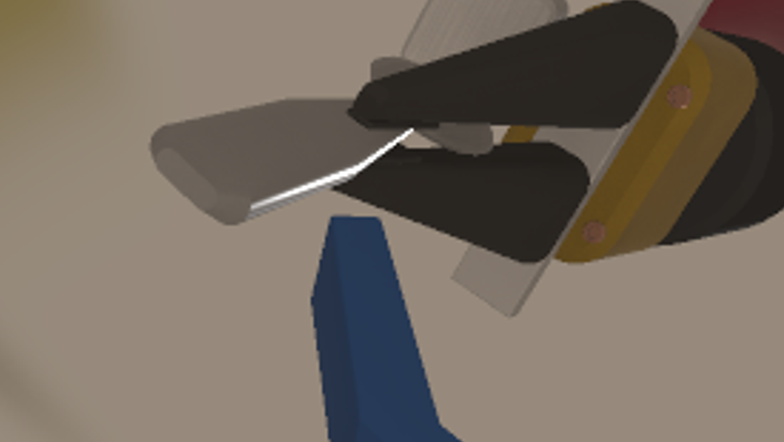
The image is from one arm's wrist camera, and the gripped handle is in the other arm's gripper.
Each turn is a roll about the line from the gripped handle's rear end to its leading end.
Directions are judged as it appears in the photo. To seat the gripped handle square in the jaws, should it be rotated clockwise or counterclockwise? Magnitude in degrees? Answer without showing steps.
12 degrees counterclockwise
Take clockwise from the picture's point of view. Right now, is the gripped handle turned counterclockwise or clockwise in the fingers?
clockwise
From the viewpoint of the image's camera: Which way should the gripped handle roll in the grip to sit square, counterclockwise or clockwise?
counterclockwise
